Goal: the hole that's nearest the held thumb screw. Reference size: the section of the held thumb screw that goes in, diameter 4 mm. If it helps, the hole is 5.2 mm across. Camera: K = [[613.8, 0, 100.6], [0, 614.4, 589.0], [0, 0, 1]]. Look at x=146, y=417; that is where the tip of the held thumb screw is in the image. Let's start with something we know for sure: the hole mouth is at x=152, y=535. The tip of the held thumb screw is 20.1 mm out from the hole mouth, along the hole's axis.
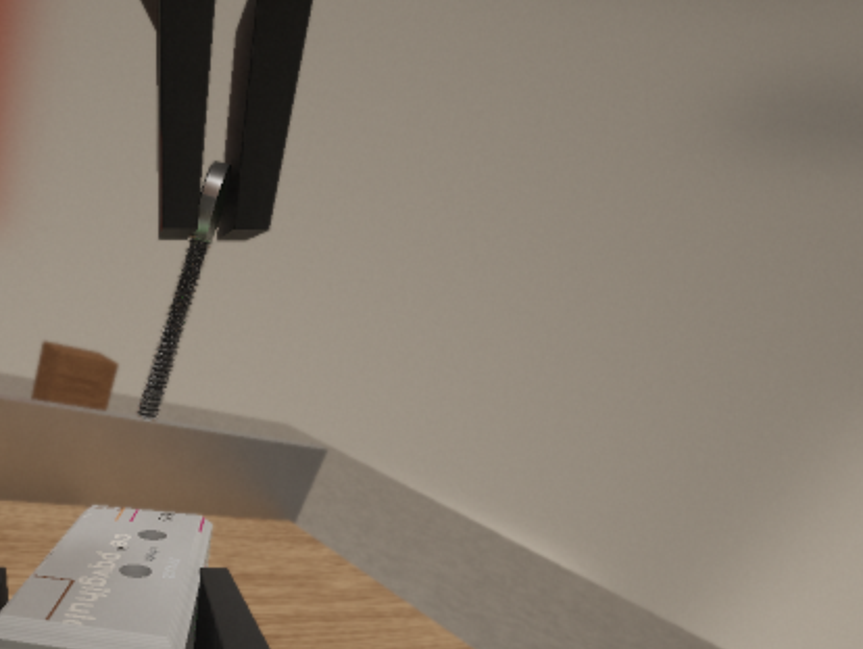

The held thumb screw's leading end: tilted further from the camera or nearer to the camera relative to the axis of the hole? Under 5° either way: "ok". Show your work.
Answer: If it were straight, the held thumb screw would be seen about 80° from end-on
It's seen about 79° from end-on
Its rear end leans 80 - 79 = 1° nearer to the camera, so its leading end points further from the camera
Answer: ok
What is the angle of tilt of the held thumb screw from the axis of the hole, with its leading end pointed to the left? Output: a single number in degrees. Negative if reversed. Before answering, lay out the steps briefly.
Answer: Leading end at x=146, y=417
30 mm back along its center line: x=207, y=217
If it were straight, that would be at x=157, y=209
The difference has a component of 51.0 px to the right
At about 6.83 px/mm, that's 51.0 / 6.83 = 7.5 mm
Its rear end leans asin(7.5 / 30) = 14° that way, so its leading end points to the left
Answer: 14
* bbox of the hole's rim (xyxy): [137, 530, 166, 540]
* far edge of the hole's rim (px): x=152, y=530
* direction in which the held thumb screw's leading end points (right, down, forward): [-0.27, 0.85, 0.45]
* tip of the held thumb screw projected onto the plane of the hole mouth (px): x=140, y=530
